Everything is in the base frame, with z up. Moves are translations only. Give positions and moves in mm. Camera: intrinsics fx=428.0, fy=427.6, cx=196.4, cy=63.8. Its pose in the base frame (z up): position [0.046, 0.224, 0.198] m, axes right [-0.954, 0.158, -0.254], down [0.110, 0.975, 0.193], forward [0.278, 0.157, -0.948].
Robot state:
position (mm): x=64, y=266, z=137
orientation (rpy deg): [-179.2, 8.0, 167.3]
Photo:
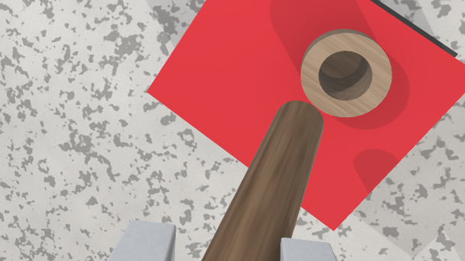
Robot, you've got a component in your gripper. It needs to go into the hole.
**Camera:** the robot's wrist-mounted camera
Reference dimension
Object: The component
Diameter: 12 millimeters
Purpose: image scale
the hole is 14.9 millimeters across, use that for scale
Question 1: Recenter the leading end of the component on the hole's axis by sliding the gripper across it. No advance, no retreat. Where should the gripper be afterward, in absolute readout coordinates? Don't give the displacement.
x=51, y=261, z=137

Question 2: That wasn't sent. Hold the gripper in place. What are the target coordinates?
x=64, y=266, z=137

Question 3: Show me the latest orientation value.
[-179.2, 8.0, 167.3]
